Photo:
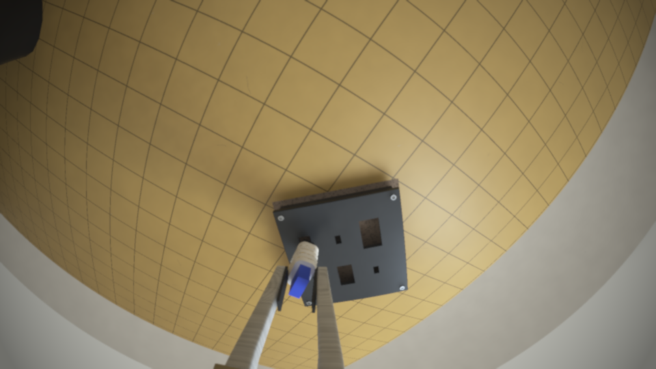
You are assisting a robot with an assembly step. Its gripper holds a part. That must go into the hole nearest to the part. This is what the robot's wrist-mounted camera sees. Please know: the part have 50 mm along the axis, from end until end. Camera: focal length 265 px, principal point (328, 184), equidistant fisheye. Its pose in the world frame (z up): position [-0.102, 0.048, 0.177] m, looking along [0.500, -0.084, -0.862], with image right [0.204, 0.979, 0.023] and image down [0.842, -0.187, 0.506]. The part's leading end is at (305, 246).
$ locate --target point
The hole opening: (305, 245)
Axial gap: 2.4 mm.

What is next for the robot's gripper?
Roll the part 36° counterclockwise, as seen from its tail end. Then push it straight in.

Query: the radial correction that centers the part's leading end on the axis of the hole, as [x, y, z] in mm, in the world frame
[0.0, -0.1, 0.0]

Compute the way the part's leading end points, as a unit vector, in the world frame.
[0.21, 0.00, -0.98]

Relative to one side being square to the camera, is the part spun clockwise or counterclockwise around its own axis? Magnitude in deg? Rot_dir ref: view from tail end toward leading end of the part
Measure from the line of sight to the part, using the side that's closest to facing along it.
Clockwise, 14°

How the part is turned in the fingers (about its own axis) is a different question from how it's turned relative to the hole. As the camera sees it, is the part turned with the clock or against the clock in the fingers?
with

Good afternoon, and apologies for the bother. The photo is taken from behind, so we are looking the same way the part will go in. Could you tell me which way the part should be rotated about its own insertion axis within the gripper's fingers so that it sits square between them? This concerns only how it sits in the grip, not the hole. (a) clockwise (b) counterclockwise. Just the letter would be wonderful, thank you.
b
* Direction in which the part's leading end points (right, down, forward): [0.02, -0.32, 0.95]
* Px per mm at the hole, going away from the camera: 1.0
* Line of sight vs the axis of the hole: 32°
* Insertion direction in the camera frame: [0.02, -0.32, 0.95]
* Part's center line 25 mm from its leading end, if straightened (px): (302, 265)
